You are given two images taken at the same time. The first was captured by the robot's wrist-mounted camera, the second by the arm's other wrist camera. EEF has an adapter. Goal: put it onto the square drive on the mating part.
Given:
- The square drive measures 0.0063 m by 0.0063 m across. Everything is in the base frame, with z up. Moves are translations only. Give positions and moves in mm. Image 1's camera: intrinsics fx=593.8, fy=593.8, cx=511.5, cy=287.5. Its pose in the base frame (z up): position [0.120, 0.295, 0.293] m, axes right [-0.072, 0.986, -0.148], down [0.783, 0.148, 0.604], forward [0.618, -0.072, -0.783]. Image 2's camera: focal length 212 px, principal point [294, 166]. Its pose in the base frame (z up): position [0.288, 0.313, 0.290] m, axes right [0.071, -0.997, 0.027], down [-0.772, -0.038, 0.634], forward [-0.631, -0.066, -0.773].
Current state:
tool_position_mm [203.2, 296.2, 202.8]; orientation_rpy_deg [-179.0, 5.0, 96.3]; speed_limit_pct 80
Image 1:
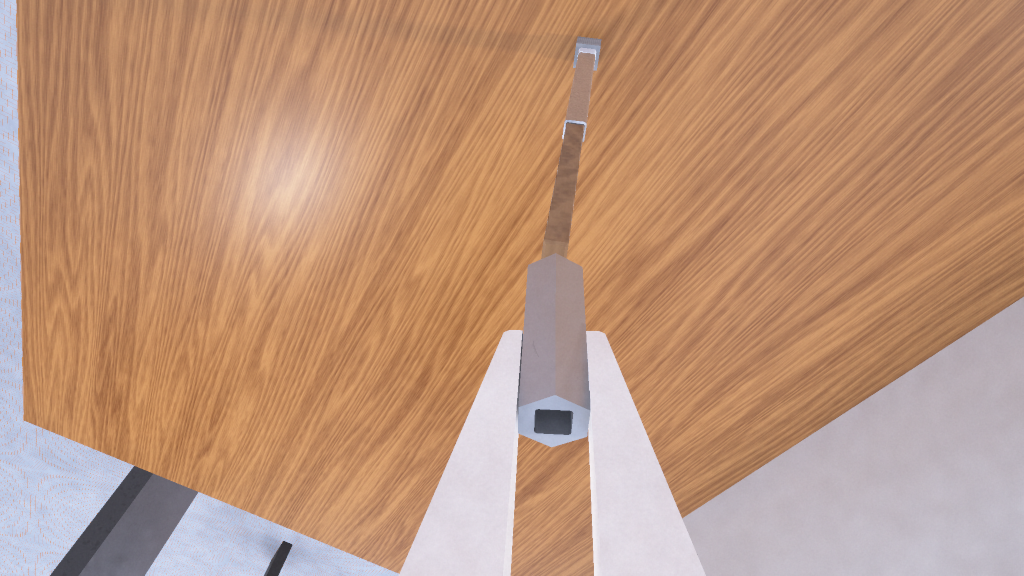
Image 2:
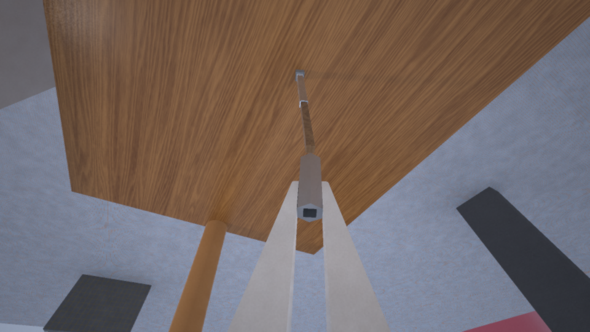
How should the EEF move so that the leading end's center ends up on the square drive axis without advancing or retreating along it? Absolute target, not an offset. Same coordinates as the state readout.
[204.3, 295.2, 202.8]
